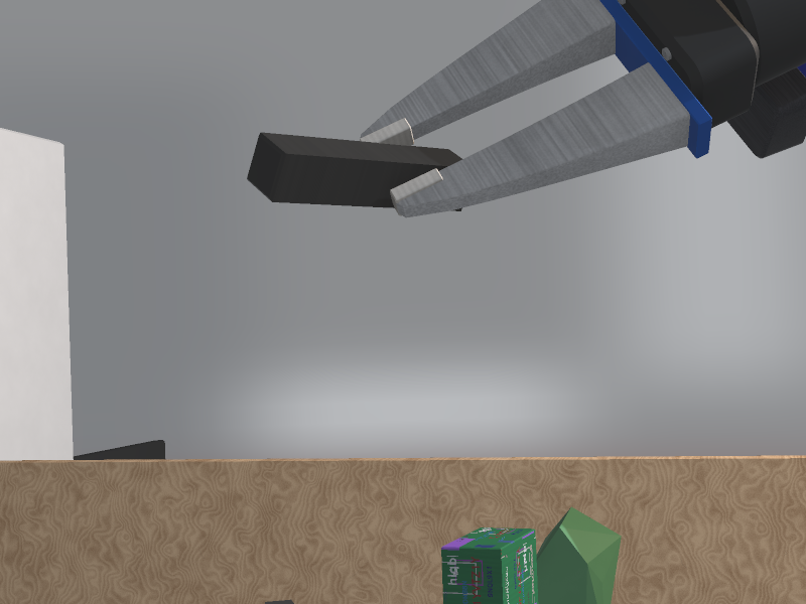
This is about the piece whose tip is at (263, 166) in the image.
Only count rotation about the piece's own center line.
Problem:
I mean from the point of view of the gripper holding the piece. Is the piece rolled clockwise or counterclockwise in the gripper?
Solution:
clockwise
